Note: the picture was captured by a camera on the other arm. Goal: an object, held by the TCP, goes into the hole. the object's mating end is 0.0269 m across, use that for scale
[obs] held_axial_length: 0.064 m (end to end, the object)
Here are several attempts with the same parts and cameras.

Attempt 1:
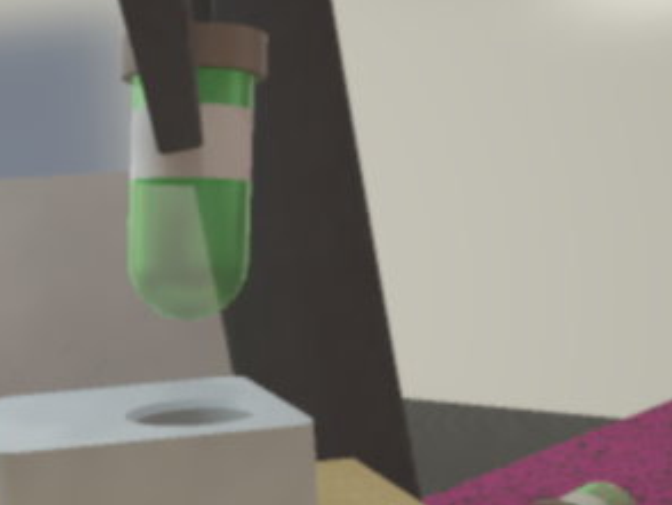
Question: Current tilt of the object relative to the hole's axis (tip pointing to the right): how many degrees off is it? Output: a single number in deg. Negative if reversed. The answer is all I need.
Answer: -6.3

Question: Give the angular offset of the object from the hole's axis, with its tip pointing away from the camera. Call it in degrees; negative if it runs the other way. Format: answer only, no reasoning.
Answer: -2.6

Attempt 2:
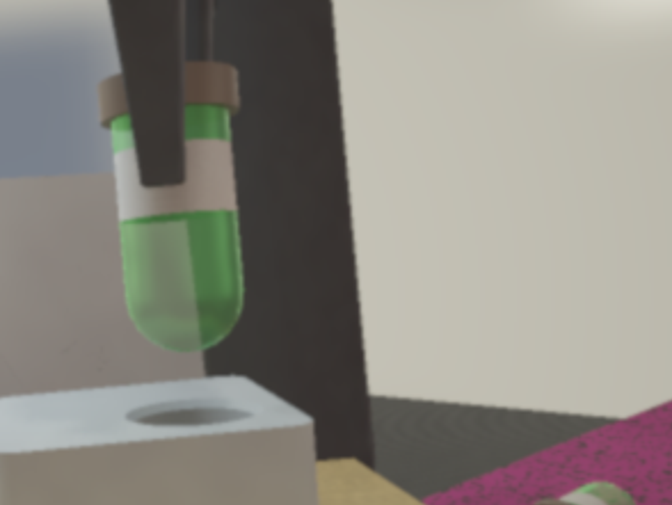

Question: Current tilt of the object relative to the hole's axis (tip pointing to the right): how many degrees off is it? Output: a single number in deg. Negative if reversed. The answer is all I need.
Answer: 0.2

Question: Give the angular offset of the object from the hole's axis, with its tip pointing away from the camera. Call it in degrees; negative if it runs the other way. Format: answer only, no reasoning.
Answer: -4.7

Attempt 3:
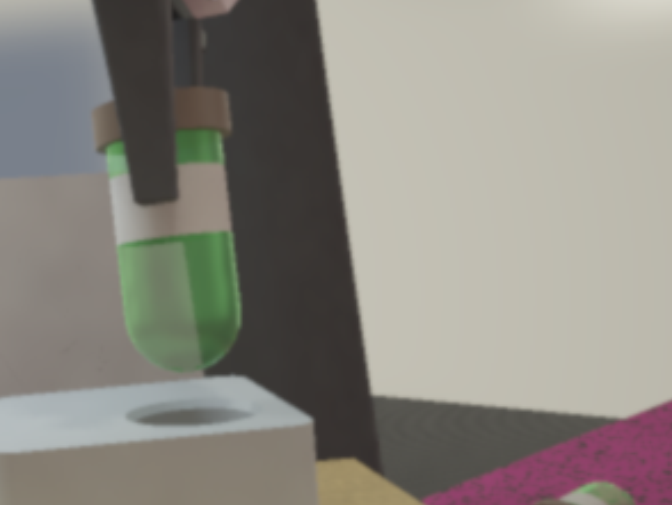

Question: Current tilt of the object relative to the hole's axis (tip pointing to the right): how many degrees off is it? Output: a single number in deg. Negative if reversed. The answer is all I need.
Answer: 1.7

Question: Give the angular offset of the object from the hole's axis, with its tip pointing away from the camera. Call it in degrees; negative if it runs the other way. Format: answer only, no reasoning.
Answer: -5.3

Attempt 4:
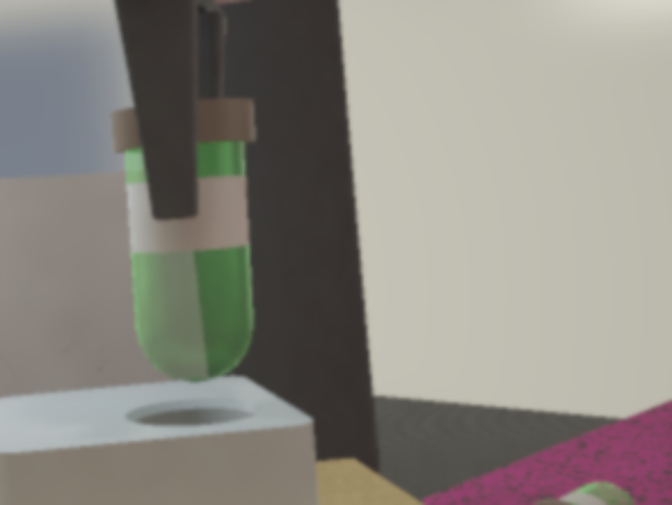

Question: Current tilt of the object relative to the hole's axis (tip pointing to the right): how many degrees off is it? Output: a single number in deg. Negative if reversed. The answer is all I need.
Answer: -1.3

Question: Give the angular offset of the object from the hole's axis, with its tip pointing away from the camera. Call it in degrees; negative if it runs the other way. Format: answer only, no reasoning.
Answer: 0.9

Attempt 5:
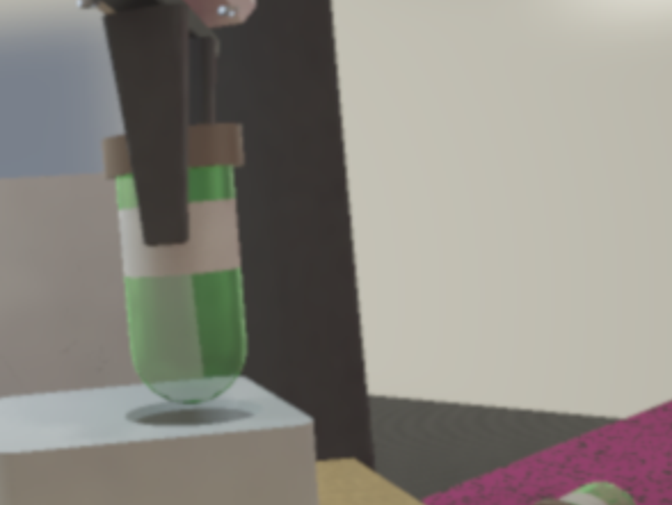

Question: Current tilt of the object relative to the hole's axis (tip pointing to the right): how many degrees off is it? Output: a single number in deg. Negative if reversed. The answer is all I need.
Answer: 0.0

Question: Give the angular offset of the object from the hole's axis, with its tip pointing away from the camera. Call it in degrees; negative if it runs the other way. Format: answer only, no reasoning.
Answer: 0.0

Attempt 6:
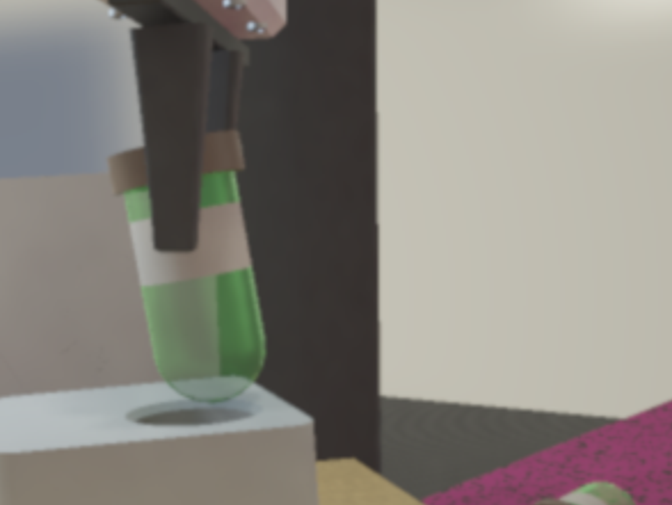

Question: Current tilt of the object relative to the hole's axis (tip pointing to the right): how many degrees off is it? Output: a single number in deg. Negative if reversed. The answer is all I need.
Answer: 5.7

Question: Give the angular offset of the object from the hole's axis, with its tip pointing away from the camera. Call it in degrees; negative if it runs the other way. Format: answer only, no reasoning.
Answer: -1.1

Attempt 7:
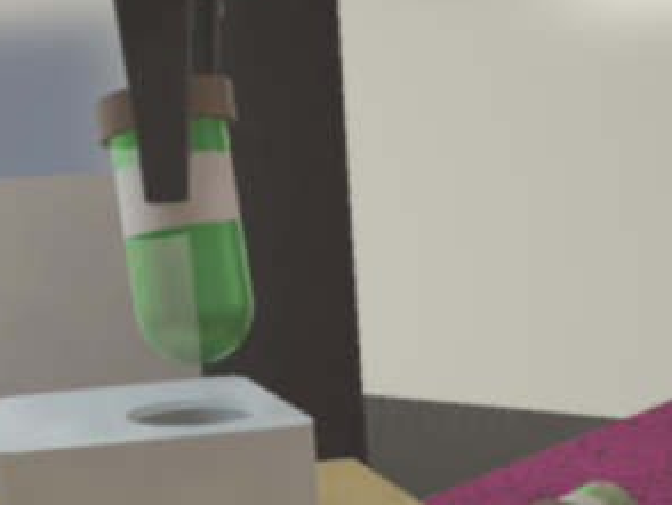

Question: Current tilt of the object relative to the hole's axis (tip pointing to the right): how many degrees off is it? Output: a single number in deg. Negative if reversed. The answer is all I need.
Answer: 3.9

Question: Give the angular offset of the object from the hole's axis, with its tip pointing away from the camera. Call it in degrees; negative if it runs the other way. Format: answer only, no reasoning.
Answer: -5.8

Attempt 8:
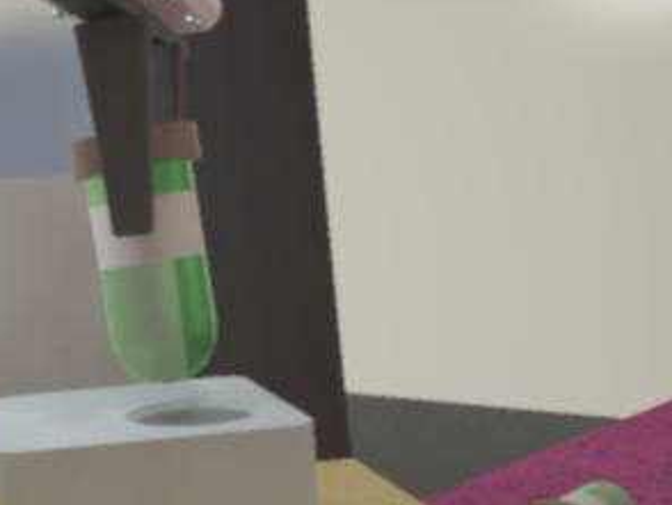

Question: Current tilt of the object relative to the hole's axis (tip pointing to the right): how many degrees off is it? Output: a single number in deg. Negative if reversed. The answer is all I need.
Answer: 4.3

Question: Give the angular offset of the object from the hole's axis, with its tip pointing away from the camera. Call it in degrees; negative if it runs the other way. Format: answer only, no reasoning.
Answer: -0.6
